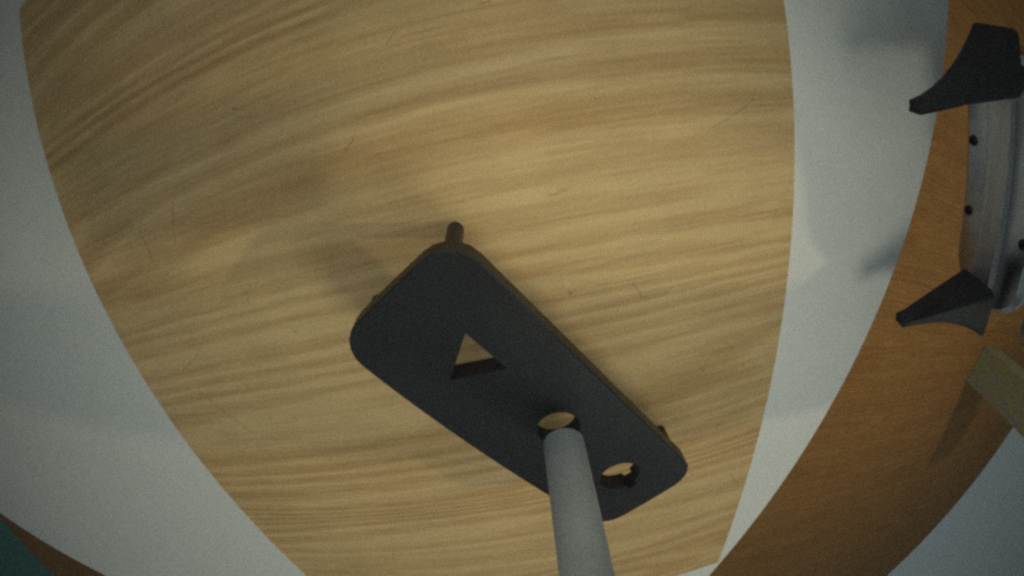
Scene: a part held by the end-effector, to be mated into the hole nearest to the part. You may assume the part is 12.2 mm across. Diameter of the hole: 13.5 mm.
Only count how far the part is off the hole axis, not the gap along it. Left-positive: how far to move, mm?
0.7 mm

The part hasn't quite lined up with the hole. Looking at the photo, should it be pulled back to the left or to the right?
It should be pulled back to the left.

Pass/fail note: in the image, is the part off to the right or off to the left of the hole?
Off to the right

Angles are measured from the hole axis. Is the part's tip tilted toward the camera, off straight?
No.

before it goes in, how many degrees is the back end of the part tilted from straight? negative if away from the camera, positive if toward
+5°

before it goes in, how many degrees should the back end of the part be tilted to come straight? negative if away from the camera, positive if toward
-5°
